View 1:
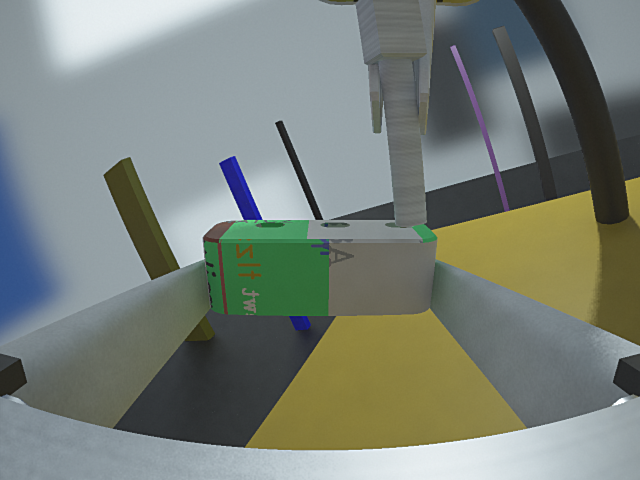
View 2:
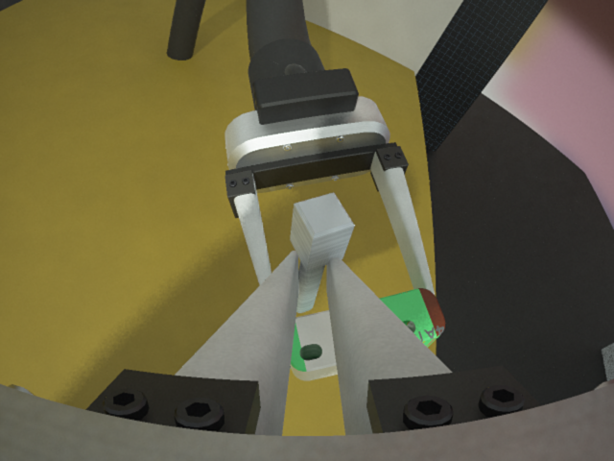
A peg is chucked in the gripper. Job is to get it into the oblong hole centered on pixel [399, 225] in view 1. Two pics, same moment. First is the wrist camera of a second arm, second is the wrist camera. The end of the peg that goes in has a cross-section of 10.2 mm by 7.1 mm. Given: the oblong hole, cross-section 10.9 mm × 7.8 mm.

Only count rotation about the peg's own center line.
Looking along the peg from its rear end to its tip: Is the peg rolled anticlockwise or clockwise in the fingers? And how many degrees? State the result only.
24° anticlockwise

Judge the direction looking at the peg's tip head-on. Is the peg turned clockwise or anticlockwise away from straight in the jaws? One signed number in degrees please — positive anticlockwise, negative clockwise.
-24

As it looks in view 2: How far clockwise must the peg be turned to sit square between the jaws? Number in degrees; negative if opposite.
+24
